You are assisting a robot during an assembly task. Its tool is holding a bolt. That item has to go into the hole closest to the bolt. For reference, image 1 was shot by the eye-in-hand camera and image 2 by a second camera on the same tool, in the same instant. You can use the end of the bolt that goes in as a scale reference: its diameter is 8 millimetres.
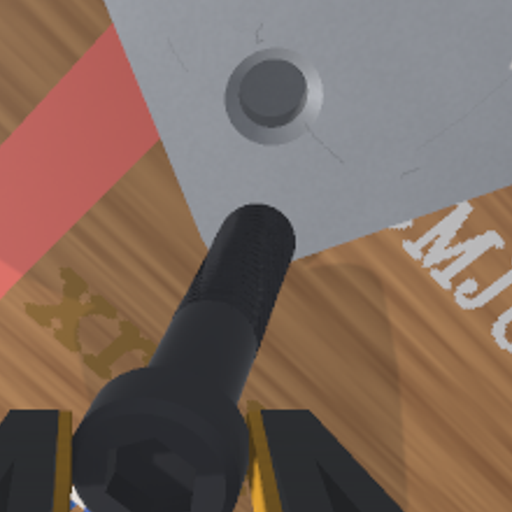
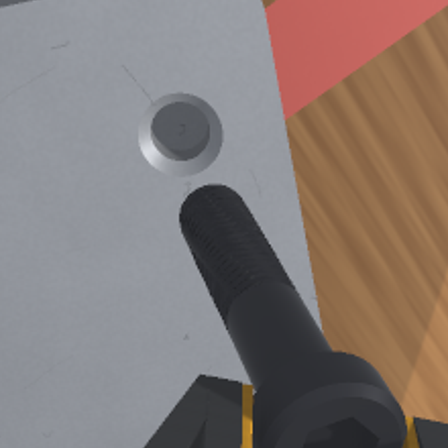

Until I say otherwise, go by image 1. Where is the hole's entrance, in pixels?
(273, 97)
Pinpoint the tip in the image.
(257, 239)
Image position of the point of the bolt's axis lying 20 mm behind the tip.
(220, 323)
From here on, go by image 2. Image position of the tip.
(212, 215)
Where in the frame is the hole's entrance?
(180, 135)
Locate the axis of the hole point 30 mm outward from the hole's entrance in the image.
(187, 215)
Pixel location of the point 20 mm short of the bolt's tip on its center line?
(256, 299)
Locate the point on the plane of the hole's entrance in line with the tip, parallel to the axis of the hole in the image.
(198, 114)
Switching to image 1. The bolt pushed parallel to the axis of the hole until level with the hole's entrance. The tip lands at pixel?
(256, 125)
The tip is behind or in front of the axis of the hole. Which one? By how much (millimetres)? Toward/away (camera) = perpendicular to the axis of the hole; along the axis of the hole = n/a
behind, 3 mm
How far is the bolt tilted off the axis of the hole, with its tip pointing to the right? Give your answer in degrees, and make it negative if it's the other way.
10
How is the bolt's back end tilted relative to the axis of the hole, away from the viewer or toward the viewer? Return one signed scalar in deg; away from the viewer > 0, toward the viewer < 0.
-1
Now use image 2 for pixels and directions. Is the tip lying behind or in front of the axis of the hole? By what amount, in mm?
in front, 3 mm
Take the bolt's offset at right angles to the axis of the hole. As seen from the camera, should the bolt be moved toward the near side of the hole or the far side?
far
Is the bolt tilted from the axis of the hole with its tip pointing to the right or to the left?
left
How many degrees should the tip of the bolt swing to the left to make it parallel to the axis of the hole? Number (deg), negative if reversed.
-9
